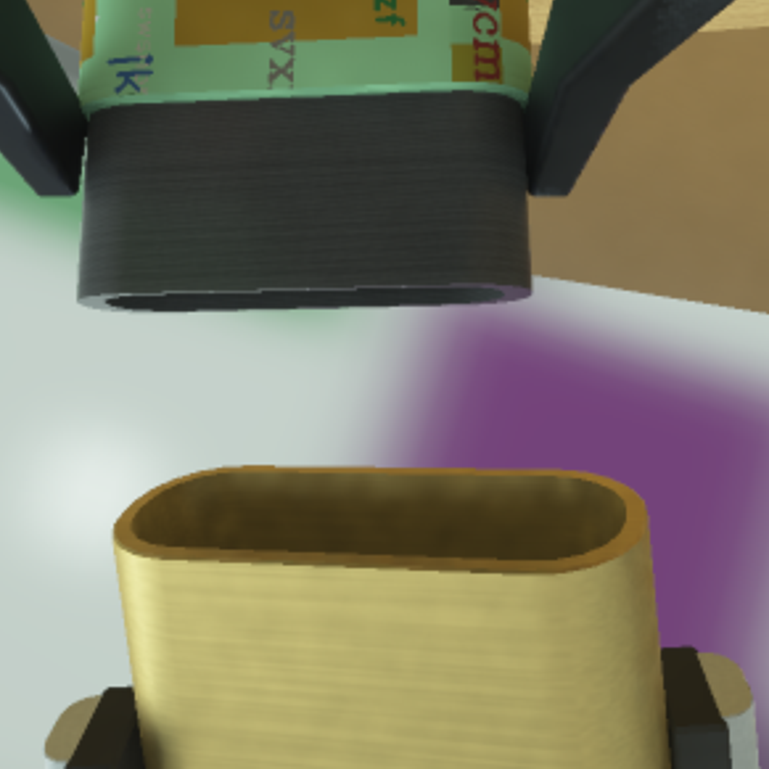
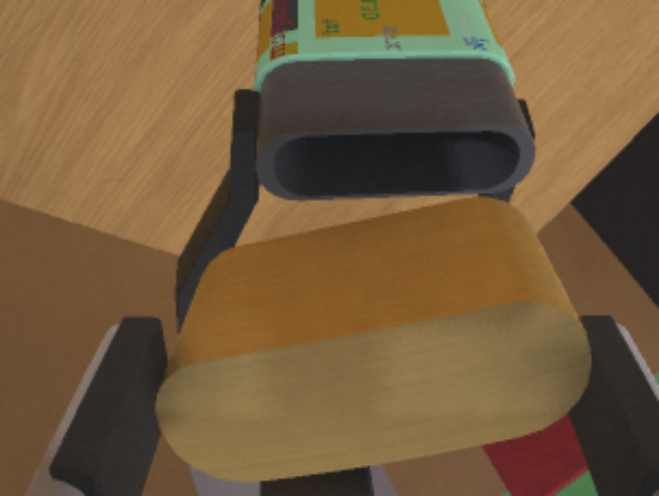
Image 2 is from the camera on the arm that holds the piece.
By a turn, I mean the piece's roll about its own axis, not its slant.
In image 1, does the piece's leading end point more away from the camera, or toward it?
Toward

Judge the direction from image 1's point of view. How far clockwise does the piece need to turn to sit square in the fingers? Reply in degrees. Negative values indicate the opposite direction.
-13.1

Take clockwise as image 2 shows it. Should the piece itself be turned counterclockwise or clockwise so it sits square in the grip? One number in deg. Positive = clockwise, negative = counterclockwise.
13.1

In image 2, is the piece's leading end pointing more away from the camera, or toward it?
Away
